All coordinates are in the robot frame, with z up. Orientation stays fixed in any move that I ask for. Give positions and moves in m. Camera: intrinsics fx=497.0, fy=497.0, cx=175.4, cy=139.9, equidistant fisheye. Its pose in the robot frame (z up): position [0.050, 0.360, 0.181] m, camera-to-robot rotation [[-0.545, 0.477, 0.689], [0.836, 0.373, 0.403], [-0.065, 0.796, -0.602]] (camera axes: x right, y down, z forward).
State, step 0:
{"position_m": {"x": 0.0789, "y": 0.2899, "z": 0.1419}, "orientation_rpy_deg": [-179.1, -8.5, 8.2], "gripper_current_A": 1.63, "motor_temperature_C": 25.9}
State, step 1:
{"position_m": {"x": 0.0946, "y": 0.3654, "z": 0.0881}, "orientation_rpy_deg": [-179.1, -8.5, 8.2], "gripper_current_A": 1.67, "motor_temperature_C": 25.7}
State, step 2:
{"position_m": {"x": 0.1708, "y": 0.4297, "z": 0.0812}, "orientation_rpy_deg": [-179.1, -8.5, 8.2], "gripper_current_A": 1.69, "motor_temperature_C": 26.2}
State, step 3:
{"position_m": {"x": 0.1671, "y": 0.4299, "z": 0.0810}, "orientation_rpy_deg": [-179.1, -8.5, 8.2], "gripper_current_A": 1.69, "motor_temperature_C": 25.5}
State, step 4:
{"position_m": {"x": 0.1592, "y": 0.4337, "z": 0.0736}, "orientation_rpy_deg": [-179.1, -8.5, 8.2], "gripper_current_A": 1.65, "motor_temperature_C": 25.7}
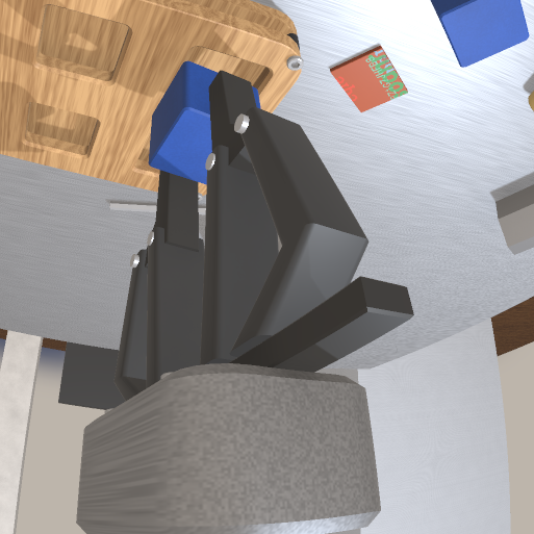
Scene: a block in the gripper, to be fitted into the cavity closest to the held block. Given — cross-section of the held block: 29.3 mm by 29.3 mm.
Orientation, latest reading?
[-179.1, -8.5, 8.2]

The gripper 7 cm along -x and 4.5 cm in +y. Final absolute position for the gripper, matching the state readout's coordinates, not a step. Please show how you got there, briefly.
Now at {"x": 0.1592, "y": 0.4337, "z": 0.0736}
Move by {"x": -0.0700, "y": 0.0450, "z": 0.0000}
x: 0.1592 - 0.0700 = 0.0892
y: 0.4337 + 0.0450 = 0.4787
z: 0.0736 + 0.0000 = 0.0736
Answer: {"x": 0.0892, "y": 0.4787, "z": 0.0736}

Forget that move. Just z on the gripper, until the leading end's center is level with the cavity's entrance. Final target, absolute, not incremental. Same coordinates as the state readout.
{"x": 0.1592, "y": 0.4337, "z": 0.0637}

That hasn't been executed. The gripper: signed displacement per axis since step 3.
{"x": -0.0079, "y": 0.0038, "z": -0.0074}
